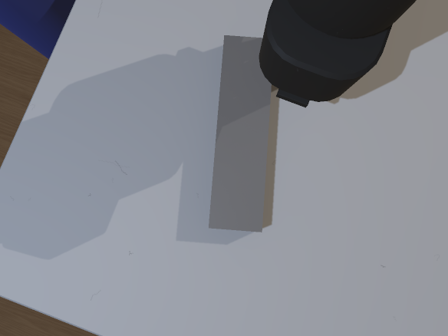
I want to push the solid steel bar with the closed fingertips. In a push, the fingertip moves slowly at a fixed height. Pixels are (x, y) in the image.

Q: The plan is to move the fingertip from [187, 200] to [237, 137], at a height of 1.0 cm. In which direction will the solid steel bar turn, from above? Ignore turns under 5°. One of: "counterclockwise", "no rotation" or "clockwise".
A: counterclockwise
